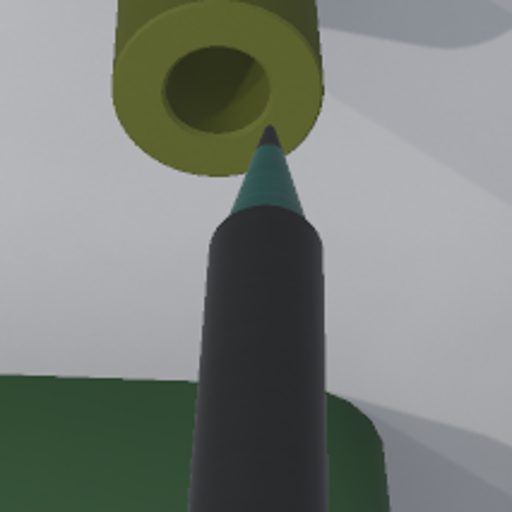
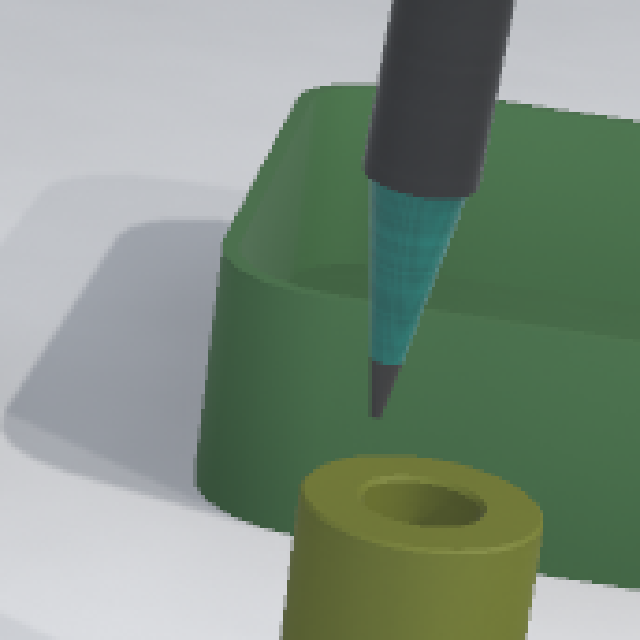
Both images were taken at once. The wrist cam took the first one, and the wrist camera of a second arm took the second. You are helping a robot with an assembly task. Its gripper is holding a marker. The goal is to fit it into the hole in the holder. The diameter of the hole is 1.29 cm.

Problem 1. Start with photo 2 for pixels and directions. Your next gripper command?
Tilt the marker's back end 2.7° left and 5.7° away from the camera, pivoting on its leading end. Shift the marker 6.1 mm right and 1.0 mm away from the camera. Then push it straight in.
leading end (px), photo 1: (269, 129)
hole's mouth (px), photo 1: (218, 93)
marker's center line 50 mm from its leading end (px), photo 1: (262, 381)
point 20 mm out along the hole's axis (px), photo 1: (219, 189)
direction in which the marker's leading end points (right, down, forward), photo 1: [0.00, -0.51, 0.86]
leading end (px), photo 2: (375, 415)
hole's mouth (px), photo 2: (422, 500)
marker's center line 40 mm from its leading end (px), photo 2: (442, 61)
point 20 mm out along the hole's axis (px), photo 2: (447, 322)
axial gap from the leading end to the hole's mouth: 9.1 mm
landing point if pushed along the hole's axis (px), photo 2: (364, 495)
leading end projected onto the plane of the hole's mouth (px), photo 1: (267, 87)
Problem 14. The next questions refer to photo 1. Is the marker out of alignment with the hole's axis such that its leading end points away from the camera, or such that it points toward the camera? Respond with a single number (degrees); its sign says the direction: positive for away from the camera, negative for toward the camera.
5.8
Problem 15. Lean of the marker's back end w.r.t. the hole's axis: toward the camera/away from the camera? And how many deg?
toward, 5.8°
